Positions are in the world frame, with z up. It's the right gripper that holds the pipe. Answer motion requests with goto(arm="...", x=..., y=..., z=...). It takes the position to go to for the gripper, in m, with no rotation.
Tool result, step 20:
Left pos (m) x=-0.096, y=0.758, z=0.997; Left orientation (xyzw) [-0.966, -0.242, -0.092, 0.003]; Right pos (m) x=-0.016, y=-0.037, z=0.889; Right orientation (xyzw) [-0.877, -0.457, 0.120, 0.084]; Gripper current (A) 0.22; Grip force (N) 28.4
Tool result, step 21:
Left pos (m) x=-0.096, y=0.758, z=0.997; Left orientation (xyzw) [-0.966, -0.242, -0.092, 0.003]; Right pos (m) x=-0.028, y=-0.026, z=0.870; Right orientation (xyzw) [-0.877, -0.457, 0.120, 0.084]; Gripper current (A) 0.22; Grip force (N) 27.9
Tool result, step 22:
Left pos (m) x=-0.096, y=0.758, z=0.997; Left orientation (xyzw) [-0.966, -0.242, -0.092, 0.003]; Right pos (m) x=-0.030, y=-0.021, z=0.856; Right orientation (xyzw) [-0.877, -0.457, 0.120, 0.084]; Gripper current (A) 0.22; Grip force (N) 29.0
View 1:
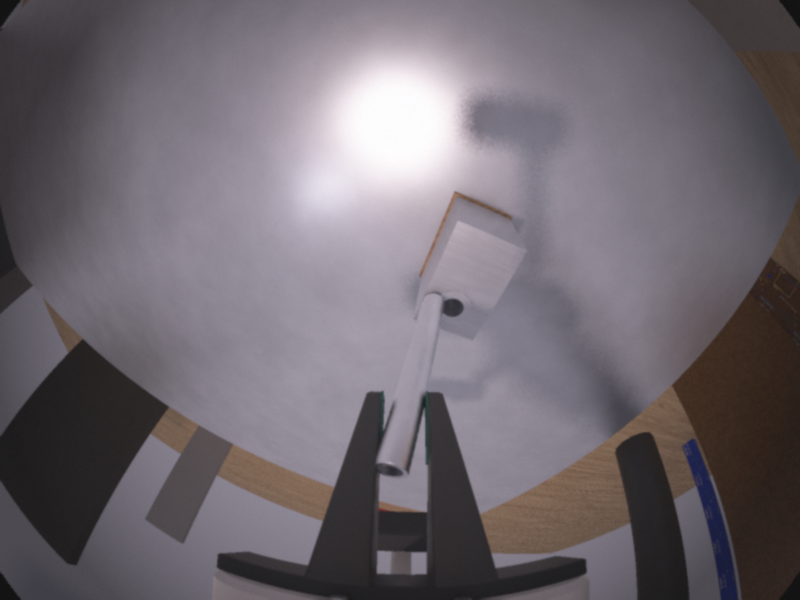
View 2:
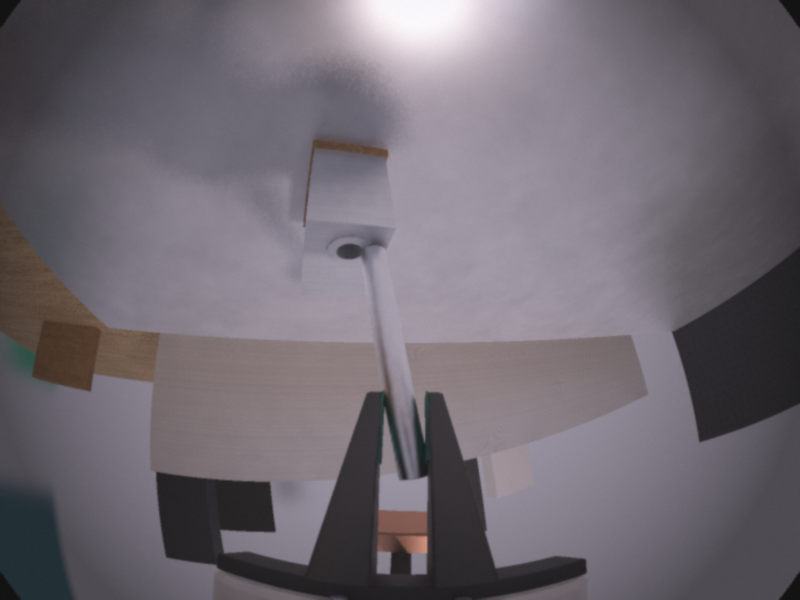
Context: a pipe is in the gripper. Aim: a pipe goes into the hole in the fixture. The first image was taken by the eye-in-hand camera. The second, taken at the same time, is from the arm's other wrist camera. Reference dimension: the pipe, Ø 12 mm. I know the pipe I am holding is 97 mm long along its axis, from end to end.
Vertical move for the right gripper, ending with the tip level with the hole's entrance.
goto(arm="right", x=-0.030, y=-0.021, z=0.855)
